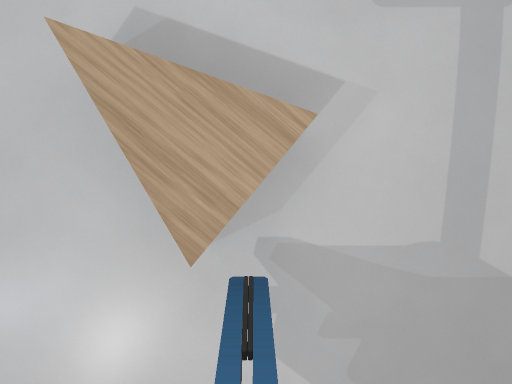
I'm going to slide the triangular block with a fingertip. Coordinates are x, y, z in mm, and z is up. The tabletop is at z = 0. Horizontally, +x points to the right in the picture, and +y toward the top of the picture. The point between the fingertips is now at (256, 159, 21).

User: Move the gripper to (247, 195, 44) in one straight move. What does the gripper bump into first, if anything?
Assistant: The triangular block

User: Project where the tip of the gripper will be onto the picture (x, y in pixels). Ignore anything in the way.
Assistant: (218, 186)

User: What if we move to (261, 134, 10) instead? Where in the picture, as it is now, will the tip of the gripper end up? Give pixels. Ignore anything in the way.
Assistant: (261, 334)

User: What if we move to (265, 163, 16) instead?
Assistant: (272, 267)

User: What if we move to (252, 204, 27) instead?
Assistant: (237, 162)

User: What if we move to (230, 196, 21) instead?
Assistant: (181, 183)
